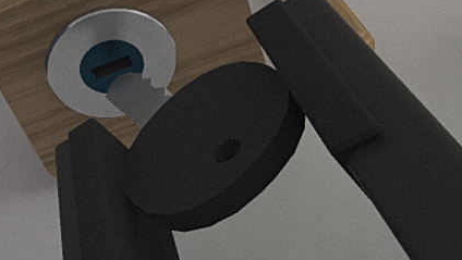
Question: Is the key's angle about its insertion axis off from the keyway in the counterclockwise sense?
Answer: Yes.
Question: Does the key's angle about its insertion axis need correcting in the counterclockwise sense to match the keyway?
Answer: No.
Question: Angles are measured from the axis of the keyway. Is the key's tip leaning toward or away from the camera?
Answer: It's leaning away from the camera.
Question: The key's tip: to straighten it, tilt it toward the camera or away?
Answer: Toward, by 20.5°.
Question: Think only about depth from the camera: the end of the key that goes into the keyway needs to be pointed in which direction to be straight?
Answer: Toward the camera
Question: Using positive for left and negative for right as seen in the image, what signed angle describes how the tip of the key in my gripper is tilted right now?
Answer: 13.9°
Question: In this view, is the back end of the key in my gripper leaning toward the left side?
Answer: No
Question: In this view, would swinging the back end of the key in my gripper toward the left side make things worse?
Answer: No
